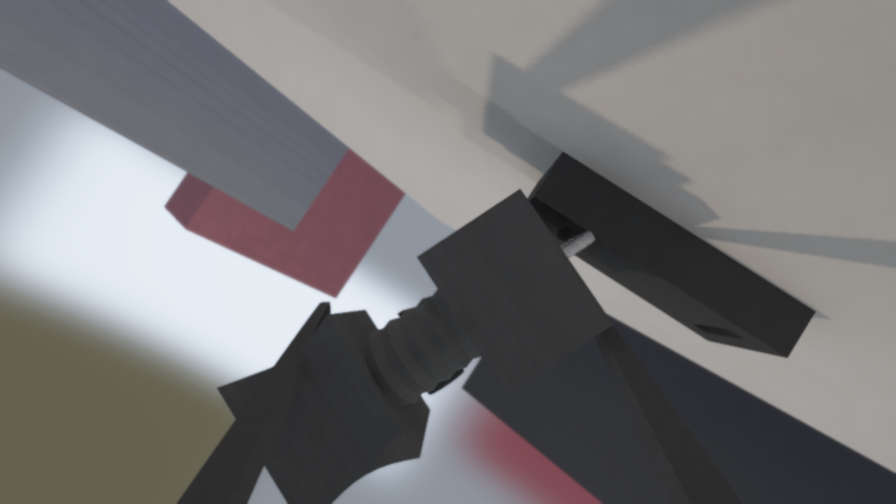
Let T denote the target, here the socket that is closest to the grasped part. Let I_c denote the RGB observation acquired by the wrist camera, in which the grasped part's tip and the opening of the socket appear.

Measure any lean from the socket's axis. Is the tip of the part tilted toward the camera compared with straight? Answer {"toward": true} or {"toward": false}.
{"toward": false}
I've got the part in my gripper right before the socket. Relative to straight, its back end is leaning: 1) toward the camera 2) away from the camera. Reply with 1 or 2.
1
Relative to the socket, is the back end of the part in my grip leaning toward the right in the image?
No
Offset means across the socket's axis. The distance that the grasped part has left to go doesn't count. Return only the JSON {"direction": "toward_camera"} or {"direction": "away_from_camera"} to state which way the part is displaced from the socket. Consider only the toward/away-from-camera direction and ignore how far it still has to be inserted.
{"direction": "toward_camera"}
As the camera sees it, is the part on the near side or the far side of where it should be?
the near side
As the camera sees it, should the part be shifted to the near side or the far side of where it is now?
the far side
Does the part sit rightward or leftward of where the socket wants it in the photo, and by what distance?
Rightward, 5.0 mm
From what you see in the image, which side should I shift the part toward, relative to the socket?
The left
